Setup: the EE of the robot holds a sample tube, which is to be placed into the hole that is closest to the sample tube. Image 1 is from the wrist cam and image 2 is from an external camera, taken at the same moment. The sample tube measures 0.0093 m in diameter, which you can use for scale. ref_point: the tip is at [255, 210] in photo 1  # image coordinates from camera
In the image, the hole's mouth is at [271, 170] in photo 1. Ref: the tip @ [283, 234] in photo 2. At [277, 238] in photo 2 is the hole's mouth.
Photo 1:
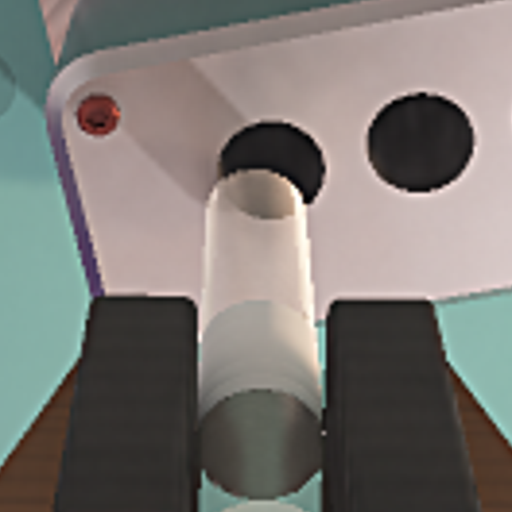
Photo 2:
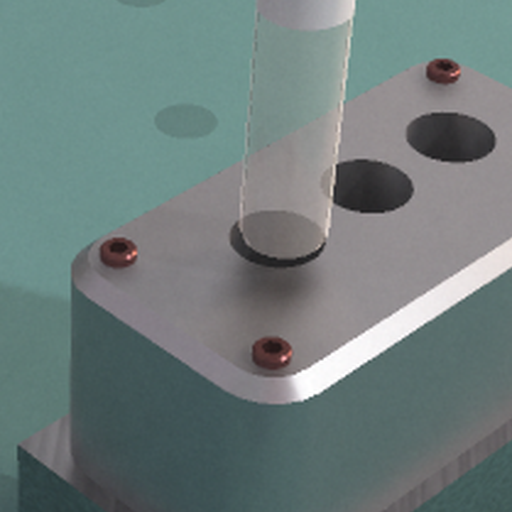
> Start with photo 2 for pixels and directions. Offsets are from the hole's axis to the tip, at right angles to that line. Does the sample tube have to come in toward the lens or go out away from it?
out

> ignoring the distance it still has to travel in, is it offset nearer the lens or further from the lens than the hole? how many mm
nearer the lens, 3.1 mm

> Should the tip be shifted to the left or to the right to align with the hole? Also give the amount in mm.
left, 0.6 mm
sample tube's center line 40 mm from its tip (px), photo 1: [260, 443]
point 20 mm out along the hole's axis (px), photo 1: [275, 265]
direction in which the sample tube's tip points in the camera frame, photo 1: [-0.01, -0.35, 0.94]
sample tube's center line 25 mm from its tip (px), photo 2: [303, 21]
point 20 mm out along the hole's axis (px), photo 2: [292, 75]
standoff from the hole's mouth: 2.9 mm
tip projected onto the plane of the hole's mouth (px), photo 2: [280, 256]
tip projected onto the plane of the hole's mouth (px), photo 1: [255, 197]
